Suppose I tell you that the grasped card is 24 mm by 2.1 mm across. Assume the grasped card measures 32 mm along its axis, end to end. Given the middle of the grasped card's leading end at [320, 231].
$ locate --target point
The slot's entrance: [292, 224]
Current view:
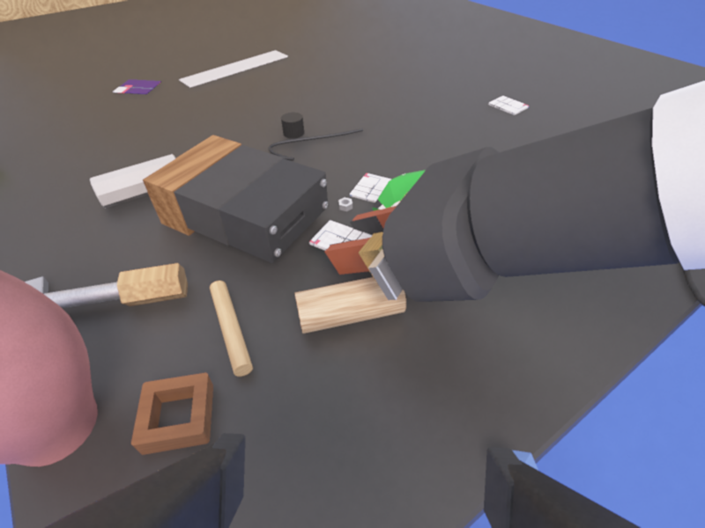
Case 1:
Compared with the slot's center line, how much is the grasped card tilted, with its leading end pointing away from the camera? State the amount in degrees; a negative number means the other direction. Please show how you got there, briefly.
If it were straight, the grasped card would be seen about 63° from end-on
It's seen about 63° from end-on
Its rear end leans 63 - 63 = 0°
Final answer: 0
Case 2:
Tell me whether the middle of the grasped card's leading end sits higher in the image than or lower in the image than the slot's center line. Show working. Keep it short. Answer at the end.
Leading end at [320, 231], slot at [292, 224]
Gap along the axis ≈ 18.1 mm
Pushed straight in, it lands at [296, 223]
Its miss has a component of 2.3 px up in the image
Scale that way ≈ 1.53 px/mm
Offset = 2.3 / 1.53 = 1.5 mm
Final answer: higher
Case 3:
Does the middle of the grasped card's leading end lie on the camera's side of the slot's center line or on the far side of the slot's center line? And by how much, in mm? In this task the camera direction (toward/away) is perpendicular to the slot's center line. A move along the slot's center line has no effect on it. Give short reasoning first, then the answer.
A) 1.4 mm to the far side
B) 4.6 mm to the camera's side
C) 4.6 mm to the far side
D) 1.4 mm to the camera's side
Leading end at [320, 231], slot at [292, 224]
Gap along the axis ≈ 18.1 mm
Pushed straight in, it lands at [296, 223]
Its miss has a component of 3.6 px away from the camera
Scale that way ≈ 0.78 px/mm
Offset = 3.6 / 0.78 = 4.6 mm
Final answer: C
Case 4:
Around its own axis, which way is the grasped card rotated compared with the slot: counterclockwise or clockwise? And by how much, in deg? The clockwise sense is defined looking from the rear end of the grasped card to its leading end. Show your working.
Across its leading end, its midline runs from [309, 243] to [329, 221]
Matched to the slot, that would run from [309, 243] to [329, 221]
So it's rolled about 0°
Final answer: 0°
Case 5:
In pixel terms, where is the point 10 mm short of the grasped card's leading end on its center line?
[333, 236]
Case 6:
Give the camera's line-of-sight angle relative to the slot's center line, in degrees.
59
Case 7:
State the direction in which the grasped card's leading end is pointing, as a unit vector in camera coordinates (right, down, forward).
[-0.87, -0.34, 0.36]
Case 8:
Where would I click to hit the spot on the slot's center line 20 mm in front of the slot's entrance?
[318, 233]
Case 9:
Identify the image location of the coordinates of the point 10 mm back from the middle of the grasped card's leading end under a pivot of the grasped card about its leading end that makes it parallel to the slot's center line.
[333, 236]
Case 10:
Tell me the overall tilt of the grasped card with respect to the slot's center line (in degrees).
0
